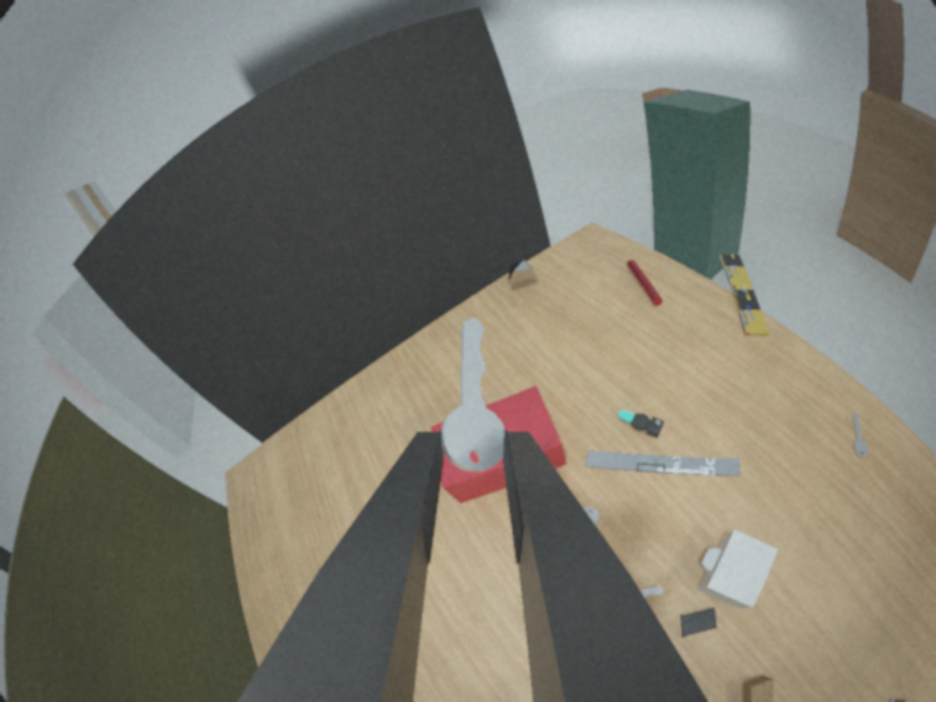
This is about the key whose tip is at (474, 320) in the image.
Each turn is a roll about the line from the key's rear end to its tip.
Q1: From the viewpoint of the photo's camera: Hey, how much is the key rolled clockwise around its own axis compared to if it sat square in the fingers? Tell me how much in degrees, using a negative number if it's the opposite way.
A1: 22
